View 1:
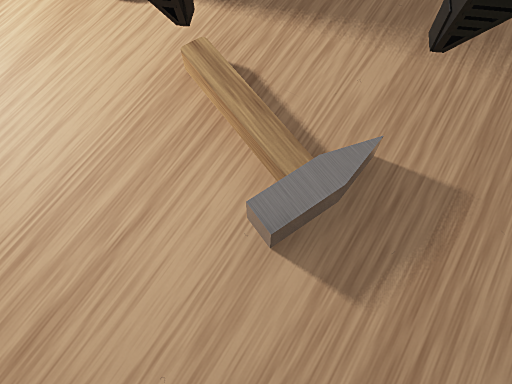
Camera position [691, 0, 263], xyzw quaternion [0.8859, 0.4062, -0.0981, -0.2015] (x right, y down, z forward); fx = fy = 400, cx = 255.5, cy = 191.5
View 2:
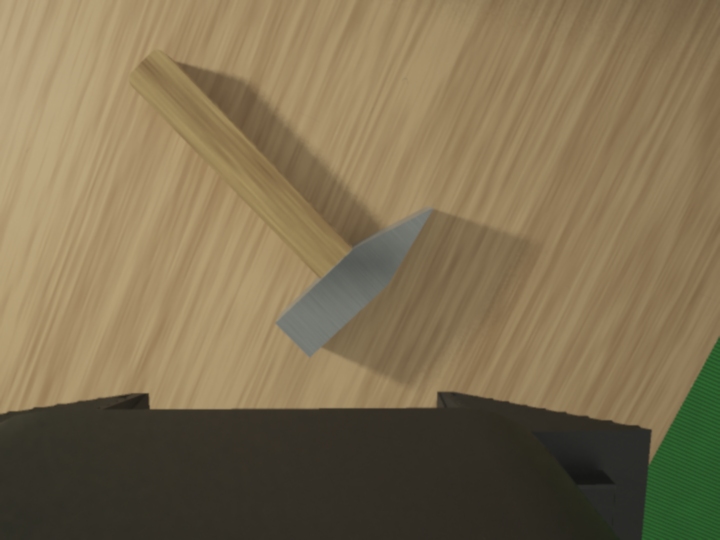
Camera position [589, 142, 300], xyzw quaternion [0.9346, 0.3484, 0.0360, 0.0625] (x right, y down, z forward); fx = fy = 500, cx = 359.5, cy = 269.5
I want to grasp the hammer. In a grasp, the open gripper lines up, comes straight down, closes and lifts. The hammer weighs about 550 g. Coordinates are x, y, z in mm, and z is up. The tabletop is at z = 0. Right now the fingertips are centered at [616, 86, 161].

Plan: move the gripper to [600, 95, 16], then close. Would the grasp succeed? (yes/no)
no

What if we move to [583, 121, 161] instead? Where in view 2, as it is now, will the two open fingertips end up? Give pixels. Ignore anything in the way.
[131, 239] and [431, 240]

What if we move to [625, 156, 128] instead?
[333, 234] and [572, 235]

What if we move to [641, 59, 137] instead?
[186, 480] and [424, 478]

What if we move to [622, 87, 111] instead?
[213, 359] and [426, 358]

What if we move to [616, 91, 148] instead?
[175, 377] and [438, 376]

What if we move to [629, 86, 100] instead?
[232, 364] and [432, 363]

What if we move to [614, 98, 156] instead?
[173, 365] and [452, 364]

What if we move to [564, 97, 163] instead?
[19, 261] and [325, 261]
